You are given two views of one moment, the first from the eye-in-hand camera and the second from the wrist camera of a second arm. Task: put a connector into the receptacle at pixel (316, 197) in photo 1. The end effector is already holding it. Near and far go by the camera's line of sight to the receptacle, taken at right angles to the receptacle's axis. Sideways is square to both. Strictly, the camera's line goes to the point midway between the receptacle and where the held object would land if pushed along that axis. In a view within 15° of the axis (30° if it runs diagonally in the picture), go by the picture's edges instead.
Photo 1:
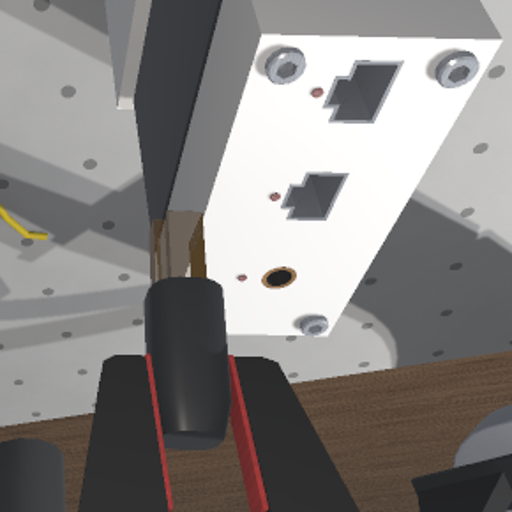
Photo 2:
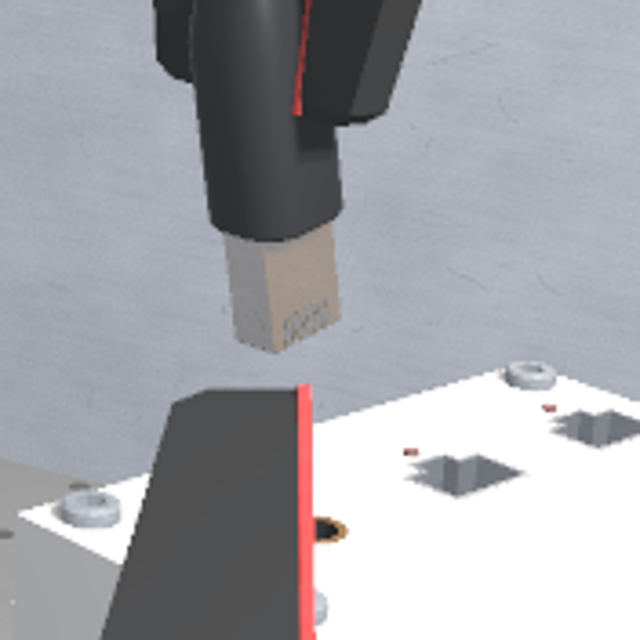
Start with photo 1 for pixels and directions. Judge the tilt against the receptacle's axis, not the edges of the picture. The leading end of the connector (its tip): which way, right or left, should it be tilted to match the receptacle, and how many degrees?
Left, 6°
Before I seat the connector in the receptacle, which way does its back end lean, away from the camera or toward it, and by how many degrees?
Away from the camera, by 10 degrees.
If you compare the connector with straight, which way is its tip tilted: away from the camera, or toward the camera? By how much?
Toward the camera, 10 degrees
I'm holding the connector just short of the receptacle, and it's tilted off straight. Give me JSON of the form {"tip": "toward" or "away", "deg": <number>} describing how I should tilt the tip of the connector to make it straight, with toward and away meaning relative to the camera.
{"tip": "away", "deg": 10}
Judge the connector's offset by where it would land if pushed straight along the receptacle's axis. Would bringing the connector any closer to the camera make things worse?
Yes
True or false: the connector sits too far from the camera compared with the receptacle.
False
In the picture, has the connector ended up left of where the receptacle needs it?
Yes
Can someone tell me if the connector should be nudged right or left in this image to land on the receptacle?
It should be nudged right.
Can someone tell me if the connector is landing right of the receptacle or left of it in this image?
It's landing left of it.
